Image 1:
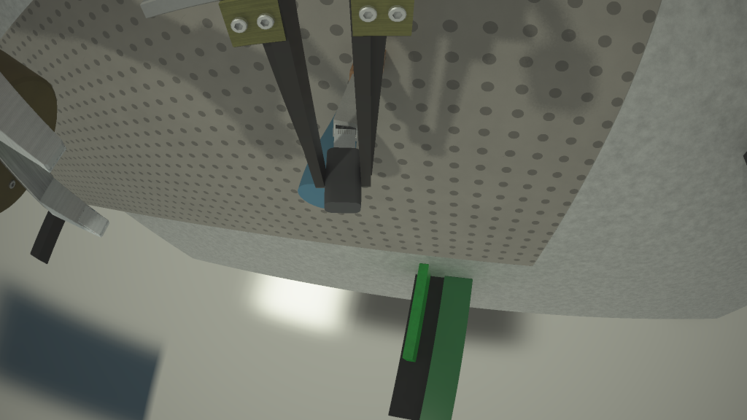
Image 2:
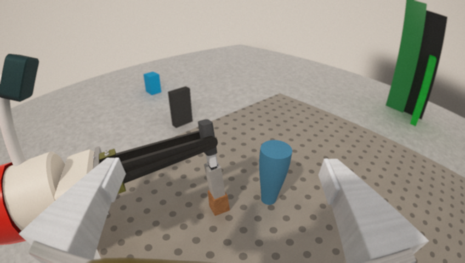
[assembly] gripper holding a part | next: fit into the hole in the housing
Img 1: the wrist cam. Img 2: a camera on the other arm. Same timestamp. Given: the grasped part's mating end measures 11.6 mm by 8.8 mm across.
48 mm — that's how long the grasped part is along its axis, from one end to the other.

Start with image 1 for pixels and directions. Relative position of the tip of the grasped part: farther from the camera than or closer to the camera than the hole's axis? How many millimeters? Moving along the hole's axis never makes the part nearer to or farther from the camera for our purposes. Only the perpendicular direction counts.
0.1 mm closer
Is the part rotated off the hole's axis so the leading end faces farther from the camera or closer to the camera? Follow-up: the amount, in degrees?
1.4 deg closer
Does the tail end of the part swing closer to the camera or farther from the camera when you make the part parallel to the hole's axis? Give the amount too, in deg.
1.4 deg closer
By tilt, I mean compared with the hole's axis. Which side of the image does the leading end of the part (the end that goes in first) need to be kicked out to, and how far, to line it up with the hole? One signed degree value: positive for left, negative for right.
-13.3°
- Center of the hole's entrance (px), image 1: (345, 130)
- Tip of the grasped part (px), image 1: (344, 132)
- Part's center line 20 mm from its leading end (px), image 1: (343, 161)
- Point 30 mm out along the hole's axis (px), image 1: (331, 171)
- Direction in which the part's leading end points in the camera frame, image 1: [-0.02, -0.89, 0.45]
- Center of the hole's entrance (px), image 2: (212, 165)
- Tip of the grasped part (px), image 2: (212, 164)
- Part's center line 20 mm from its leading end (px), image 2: (209, 147)
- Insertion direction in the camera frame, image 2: [0.08, 0.83, 0.56]
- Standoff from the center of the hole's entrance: 1.5 mm
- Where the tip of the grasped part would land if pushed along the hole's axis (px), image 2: (212, 165)
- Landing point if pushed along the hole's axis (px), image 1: (345, 130)
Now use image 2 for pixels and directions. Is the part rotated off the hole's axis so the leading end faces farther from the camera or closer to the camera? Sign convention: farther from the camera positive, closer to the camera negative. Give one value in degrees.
-13.4
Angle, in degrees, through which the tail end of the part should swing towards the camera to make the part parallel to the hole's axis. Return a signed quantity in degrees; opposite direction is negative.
13.4
